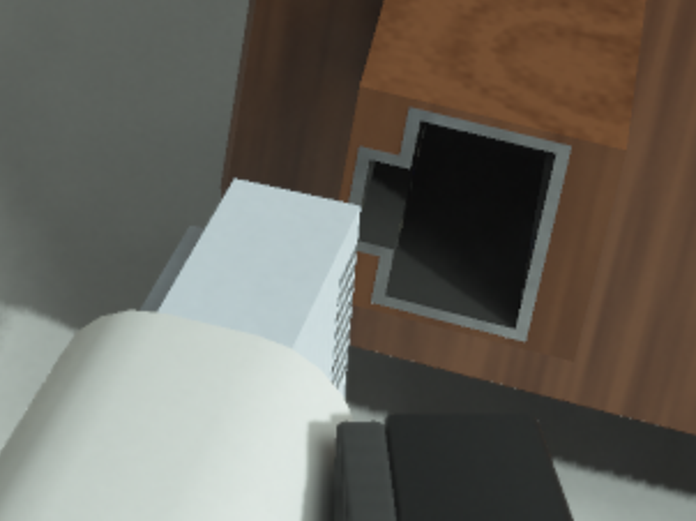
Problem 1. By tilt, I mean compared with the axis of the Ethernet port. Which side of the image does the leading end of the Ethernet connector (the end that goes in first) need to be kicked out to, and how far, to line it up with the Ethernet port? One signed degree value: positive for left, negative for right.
6°
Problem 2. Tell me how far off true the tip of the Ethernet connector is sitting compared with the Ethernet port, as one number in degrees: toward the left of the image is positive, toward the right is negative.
-6°
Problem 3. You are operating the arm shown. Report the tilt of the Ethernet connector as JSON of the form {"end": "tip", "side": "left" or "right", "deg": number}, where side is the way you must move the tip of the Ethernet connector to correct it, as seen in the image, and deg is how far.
{"end": "tip", "side": "left", "deg": 6}
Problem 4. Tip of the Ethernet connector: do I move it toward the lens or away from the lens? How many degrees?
Toward the lens, 7°
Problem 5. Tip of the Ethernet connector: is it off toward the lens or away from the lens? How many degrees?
Away from the lens, 7°
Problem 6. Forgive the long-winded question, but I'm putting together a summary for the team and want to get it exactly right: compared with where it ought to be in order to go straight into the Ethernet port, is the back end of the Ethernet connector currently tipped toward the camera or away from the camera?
Toward
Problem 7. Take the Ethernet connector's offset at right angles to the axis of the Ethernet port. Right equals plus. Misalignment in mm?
-8.2 mm
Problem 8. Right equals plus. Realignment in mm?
8.2 mm
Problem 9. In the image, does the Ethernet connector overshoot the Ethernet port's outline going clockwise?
No.
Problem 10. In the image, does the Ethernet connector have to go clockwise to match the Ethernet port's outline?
Yes.
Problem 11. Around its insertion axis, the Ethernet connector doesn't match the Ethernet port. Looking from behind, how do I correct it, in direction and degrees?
Clockwise by 6°
